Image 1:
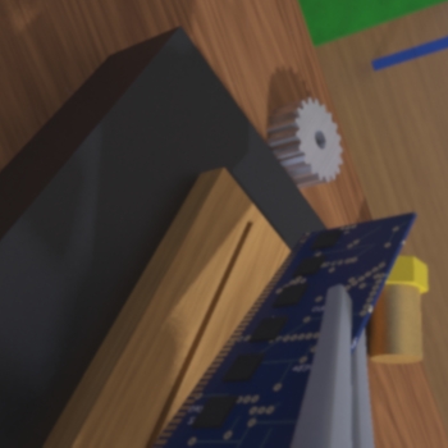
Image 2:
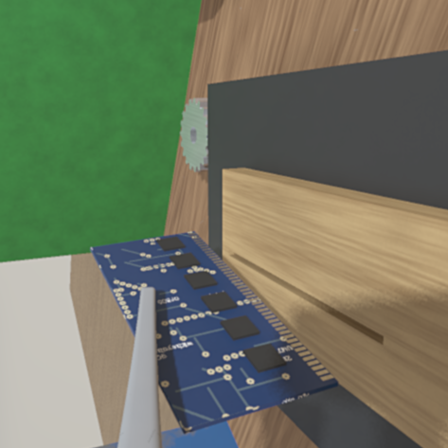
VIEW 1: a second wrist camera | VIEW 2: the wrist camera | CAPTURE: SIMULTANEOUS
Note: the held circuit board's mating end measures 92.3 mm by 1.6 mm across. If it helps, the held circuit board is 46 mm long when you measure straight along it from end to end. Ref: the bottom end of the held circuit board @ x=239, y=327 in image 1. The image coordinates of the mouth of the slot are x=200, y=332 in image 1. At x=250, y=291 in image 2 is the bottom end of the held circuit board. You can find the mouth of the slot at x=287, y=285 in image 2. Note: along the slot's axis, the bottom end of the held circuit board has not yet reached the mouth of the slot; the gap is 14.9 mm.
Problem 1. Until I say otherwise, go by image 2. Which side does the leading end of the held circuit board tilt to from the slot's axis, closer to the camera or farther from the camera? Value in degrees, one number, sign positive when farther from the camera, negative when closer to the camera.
1
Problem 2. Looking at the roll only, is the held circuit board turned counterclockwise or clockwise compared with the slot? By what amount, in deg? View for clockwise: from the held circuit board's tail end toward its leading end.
clockwise, 14°
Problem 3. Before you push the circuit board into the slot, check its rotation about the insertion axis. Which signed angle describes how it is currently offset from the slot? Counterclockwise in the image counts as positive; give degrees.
-14°
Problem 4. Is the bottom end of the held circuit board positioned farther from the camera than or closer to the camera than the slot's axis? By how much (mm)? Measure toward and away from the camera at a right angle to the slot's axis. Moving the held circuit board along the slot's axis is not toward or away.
farther, 0.1 mm
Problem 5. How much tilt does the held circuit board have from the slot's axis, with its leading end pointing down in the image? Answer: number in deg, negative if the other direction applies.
-3
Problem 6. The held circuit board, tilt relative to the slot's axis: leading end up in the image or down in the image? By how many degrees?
up, 3°
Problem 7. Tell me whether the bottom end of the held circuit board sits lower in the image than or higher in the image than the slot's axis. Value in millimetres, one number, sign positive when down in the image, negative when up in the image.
-0.1
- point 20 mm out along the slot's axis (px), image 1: x=252, y=325
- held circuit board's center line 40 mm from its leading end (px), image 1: x=351, y=314
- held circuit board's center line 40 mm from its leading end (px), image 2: x=142, y=313
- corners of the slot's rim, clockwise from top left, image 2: x=230, y=250, x=379, y=334, x=379, y=343, x=230, y=256
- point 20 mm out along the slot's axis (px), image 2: x=237, y=293
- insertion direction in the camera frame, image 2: [0.95, -0.05, 0.32]
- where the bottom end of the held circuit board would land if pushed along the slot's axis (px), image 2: x=287, y=285
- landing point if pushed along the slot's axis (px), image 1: x=201, y=331
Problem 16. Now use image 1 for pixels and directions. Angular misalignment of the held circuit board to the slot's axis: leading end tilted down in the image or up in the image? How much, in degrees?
0°
